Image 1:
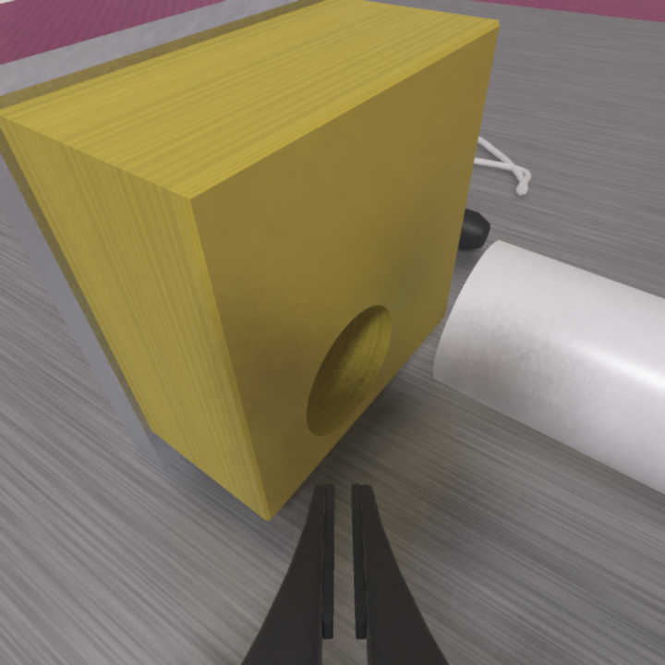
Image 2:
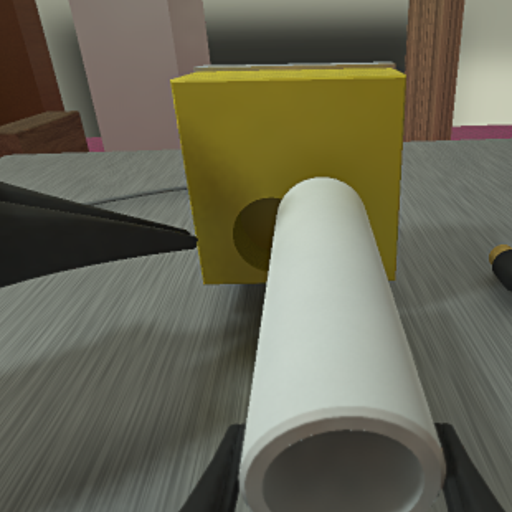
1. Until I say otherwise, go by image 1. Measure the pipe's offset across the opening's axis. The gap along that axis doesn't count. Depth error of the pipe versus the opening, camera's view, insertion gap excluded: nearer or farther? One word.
farther

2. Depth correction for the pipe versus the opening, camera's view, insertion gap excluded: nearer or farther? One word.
nearer

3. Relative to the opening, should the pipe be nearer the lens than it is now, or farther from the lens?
Nearer

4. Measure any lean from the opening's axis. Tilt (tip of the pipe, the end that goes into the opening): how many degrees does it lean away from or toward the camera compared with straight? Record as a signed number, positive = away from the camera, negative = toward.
-2°

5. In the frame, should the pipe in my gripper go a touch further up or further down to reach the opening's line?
down
